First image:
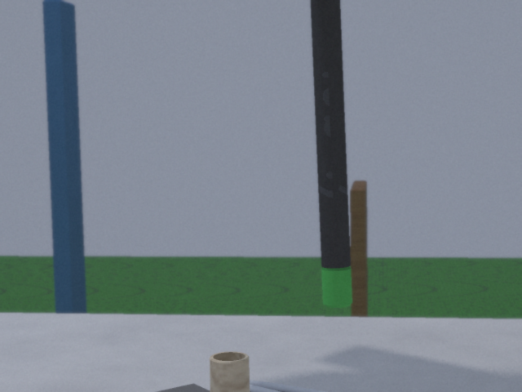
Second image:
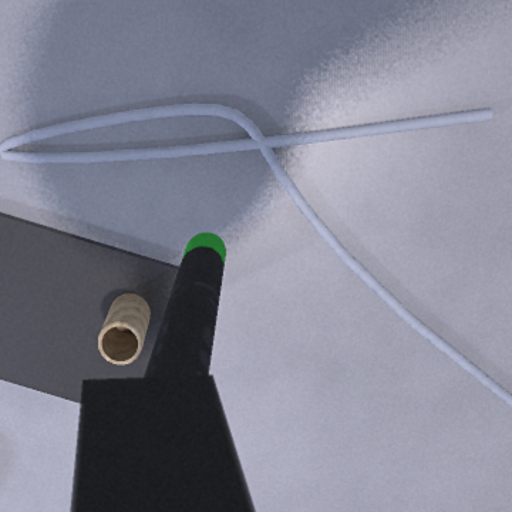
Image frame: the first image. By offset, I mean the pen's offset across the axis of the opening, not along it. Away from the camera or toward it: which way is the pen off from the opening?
away
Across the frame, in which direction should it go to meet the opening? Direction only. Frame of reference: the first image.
left
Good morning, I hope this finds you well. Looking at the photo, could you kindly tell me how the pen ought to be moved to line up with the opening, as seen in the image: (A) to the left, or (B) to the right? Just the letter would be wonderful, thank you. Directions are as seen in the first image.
A
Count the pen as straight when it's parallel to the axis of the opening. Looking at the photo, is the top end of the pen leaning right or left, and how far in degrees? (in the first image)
Left, 1.7°
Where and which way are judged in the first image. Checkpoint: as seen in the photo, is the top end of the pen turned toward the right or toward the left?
left
